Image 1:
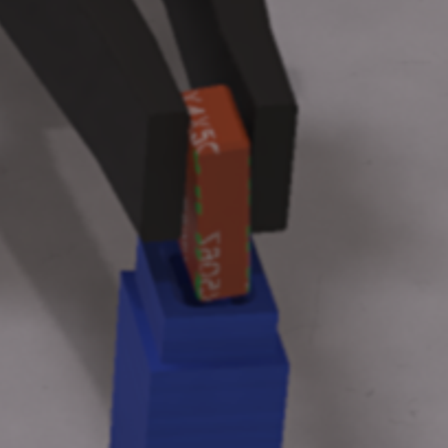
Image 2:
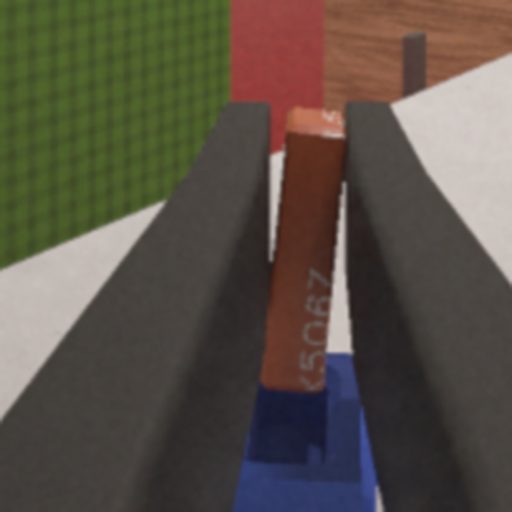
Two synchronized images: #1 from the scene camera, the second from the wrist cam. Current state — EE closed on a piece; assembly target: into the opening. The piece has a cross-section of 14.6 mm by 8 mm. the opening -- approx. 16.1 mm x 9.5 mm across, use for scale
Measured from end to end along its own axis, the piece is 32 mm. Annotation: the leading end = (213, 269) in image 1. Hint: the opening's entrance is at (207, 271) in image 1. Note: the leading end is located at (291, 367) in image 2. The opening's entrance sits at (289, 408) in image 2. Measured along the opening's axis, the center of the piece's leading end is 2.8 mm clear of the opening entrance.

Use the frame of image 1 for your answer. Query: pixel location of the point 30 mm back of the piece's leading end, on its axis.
(212, 123)
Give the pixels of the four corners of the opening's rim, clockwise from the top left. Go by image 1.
(168, 245), (227, 242), (247, 298), (186, 301)
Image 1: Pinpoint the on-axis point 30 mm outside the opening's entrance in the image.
(220, 107)
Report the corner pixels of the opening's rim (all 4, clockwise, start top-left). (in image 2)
(259, 368), (329, 370), (325, 455), (244, 452)
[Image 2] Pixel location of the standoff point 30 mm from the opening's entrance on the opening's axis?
(289, 171)
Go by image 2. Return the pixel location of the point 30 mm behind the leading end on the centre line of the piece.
(315, 130)
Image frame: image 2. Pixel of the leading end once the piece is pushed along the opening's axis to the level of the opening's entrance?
(291, 389)
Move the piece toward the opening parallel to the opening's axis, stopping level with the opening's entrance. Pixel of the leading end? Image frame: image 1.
(212, 284)
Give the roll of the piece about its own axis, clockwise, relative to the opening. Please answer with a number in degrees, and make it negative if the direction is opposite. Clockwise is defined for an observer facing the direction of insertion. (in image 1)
-3
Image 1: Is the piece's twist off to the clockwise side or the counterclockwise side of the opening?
counterclockwise
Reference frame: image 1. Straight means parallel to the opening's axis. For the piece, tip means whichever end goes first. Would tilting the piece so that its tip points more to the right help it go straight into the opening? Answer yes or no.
no
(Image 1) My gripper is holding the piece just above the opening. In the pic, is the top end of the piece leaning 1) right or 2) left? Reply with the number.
2
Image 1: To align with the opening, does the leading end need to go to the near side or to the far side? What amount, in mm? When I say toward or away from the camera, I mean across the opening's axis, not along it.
Far side, 4 mm
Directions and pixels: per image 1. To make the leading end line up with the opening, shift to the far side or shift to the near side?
Far side
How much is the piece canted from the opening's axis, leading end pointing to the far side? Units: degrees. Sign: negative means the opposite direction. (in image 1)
10
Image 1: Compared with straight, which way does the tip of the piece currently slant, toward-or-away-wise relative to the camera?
Away from the camera
